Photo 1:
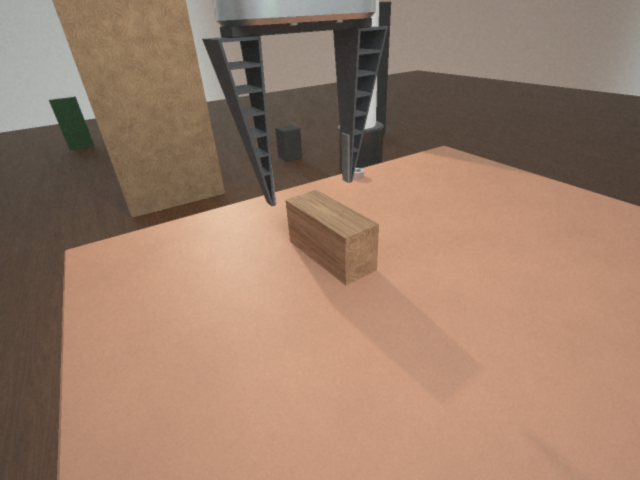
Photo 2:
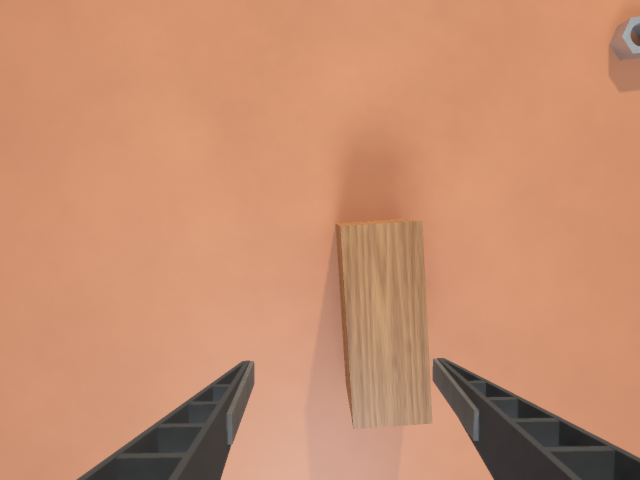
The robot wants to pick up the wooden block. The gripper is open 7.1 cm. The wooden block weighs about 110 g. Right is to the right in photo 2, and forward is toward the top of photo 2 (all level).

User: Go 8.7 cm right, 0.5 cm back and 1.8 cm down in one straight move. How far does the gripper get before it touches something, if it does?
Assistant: All the way
